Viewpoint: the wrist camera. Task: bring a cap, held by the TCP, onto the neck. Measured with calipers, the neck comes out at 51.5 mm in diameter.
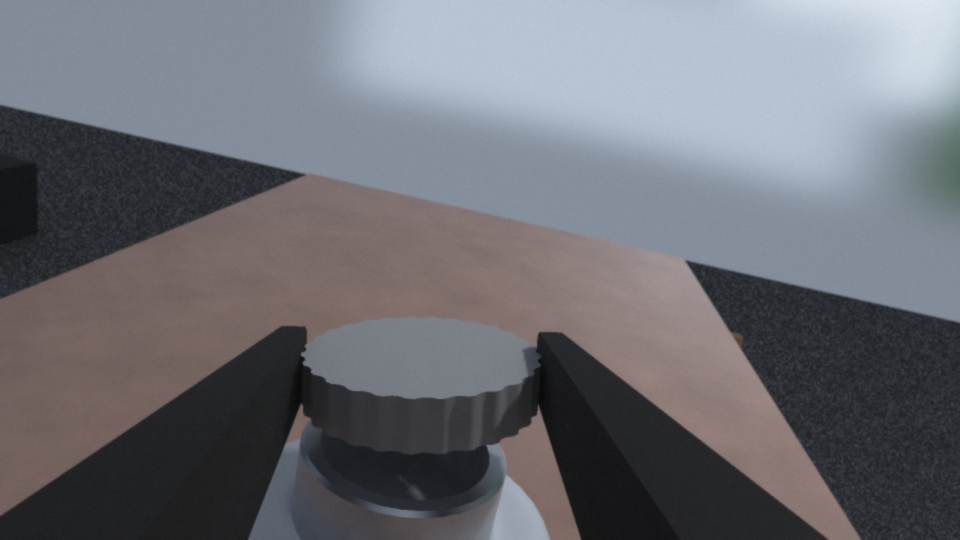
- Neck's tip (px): x=406, y=444
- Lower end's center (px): x=421, y=397
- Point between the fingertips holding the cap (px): x=423, y=358
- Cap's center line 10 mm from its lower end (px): x=422, y=358
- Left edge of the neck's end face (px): x=308, y=426
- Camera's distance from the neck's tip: 17.2 cm
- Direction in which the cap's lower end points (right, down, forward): [-0.05, 0.97, 0.22]
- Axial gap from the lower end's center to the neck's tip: 13.0 mm
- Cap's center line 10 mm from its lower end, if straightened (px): x=428, y=361
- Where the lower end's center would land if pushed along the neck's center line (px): x=412, y=442

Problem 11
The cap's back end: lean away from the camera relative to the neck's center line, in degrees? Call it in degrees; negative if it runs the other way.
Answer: +6

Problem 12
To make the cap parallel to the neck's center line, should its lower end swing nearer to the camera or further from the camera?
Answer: Further

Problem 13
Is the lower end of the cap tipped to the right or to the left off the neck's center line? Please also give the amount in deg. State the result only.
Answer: 9° right

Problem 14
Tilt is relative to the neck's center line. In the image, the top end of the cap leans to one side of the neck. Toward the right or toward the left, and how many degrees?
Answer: Toward the left, 9°

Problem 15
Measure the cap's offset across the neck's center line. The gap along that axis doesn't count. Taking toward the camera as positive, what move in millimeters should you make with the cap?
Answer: 1.0 mm

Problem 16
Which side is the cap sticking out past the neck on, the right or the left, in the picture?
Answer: right

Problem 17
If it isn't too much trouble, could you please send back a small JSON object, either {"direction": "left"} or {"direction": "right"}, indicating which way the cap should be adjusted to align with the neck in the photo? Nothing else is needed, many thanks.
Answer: {"direction": "left"}
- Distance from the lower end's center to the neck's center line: 1.8 mm
